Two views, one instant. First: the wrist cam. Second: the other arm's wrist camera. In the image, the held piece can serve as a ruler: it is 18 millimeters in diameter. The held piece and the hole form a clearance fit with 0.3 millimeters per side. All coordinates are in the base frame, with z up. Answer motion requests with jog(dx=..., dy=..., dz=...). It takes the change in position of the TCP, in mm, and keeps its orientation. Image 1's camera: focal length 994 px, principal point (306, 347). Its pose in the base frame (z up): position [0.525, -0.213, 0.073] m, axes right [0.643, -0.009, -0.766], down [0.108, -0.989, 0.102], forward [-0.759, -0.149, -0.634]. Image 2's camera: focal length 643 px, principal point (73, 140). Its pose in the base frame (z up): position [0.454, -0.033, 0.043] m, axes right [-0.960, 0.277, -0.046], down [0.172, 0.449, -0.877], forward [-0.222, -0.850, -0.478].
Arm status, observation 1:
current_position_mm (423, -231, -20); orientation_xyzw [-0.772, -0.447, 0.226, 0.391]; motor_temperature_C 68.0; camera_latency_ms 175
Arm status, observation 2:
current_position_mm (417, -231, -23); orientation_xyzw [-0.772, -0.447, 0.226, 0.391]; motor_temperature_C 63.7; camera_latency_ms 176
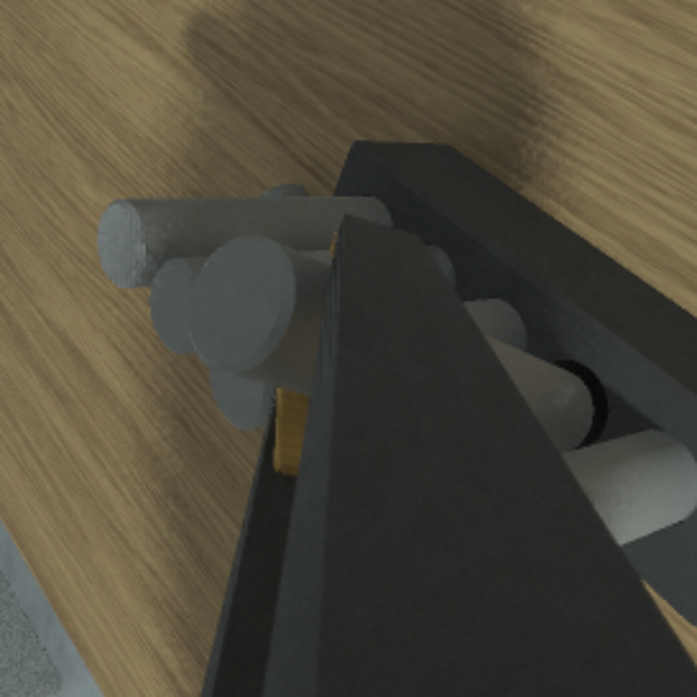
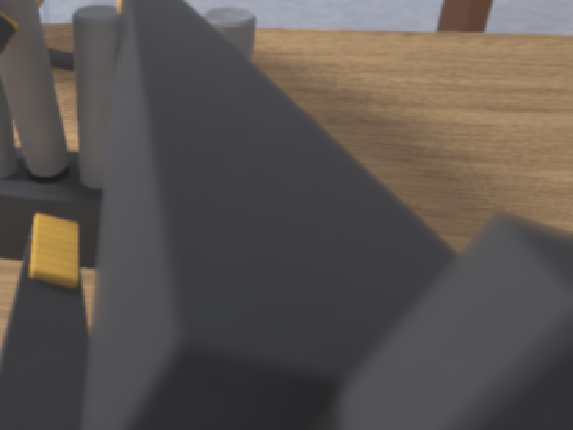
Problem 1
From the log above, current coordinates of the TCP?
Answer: (417, -231, -23)
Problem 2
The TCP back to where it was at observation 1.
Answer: jog(dx=6, dy=0, dz=3)
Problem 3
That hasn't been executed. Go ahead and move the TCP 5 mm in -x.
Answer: jog(dx=-5, dy=0, dz=0)
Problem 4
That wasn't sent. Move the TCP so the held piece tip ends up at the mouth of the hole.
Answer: jog(dx=1, dy=1, dz=-4)
